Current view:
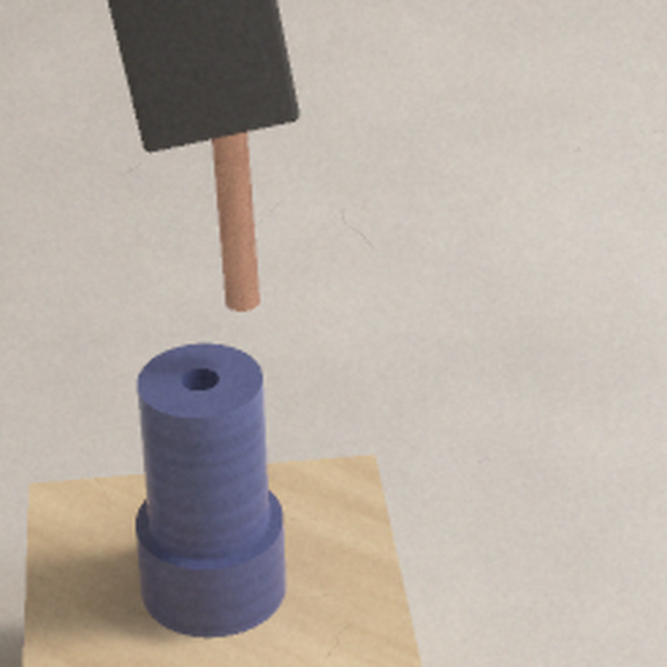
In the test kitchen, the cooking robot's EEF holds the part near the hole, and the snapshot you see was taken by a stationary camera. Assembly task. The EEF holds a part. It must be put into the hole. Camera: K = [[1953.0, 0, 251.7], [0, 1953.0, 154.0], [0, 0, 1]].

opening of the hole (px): [200, 379]
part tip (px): [242, 302]
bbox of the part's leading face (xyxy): [225, 293, 260, 311]
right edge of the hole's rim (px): [219, 378]
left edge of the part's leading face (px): [225, 303]
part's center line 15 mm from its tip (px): [235, 206]
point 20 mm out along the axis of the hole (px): [191, 257]
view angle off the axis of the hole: 54°
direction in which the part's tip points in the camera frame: [0.07, 0.89, 0.45]
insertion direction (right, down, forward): [0.04, 0.87, 0.49]
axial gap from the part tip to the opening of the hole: 10 mm
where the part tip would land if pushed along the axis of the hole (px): [246, 362]
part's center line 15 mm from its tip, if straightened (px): [237, 209]
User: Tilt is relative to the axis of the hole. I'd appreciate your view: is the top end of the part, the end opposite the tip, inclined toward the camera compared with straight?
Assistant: No
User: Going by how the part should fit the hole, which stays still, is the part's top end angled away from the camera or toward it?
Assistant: The top end is angled 3 degrees away from the camera.
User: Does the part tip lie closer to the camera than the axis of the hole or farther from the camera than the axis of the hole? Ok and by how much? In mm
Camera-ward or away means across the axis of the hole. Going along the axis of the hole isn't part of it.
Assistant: 3 mm farther
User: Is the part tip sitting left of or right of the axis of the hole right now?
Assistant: right
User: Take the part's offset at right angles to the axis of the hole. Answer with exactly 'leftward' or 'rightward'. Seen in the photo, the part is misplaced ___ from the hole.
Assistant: rightward
